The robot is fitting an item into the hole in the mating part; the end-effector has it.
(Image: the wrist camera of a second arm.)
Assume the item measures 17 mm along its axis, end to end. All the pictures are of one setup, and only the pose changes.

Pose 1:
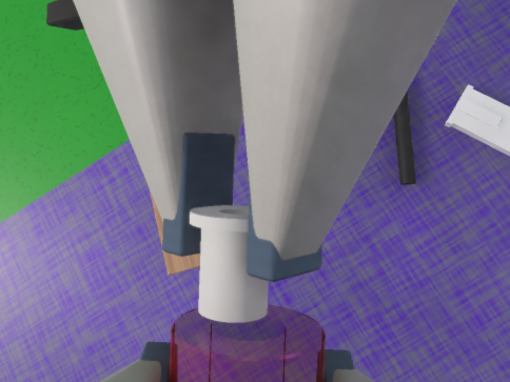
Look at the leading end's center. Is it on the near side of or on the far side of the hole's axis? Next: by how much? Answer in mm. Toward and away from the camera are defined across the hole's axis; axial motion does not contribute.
far side, 3.0 mm

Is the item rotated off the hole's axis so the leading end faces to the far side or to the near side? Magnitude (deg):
0 deg

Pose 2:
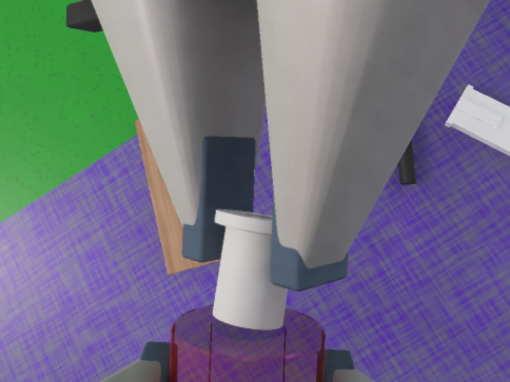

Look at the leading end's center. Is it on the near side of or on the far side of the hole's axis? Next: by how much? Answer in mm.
far side, 0.2 mm

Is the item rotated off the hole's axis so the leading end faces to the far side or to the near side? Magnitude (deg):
near side, 5 deg

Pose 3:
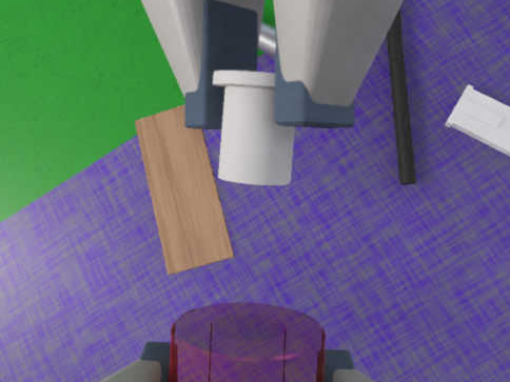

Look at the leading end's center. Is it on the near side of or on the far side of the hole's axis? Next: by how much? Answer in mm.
near side, 1.7 mm

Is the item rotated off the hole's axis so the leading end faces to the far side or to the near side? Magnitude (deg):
far side, 2 deg

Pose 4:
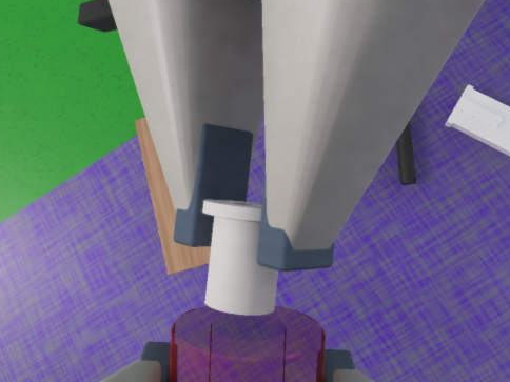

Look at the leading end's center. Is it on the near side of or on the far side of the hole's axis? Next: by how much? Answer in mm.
far side, 1.7 mm

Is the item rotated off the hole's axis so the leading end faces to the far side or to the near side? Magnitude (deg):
near side, 4 deg

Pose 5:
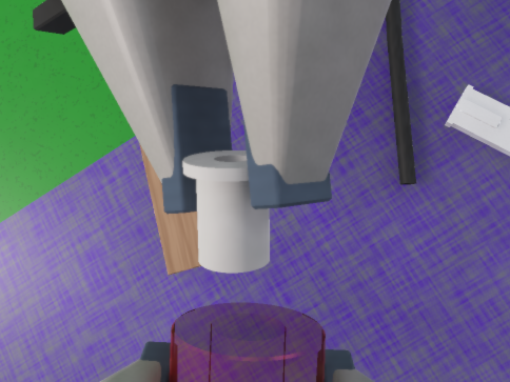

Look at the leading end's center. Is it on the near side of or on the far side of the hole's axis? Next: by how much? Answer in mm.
near side, 0.1 mm

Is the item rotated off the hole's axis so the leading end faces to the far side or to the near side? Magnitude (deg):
far side, 8 deg

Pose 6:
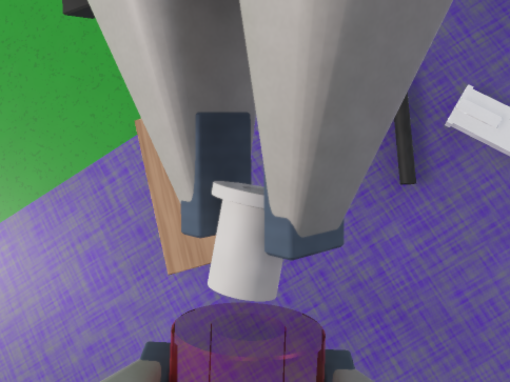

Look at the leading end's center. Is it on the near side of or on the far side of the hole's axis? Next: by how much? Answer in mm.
far side, 1.3 mm

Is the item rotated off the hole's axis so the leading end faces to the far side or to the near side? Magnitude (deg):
near side, 1 deg

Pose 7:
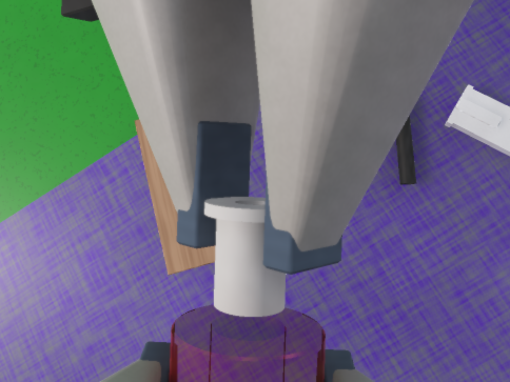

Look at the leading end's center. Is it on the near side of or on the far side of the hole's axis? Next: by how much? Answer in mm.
0.0 mm

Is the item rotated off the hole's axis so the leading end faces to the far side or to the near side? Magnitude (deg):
0 deg

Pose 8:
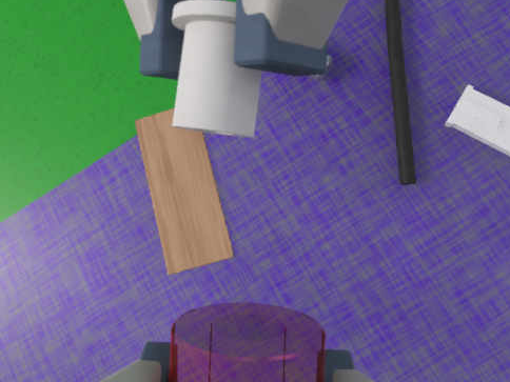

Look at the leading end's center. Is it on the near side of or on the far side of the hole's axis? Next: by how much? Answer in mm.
near side, 11.8 mm

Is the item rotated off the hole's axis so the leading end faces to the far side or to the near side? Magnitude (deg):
near side, 2 deg
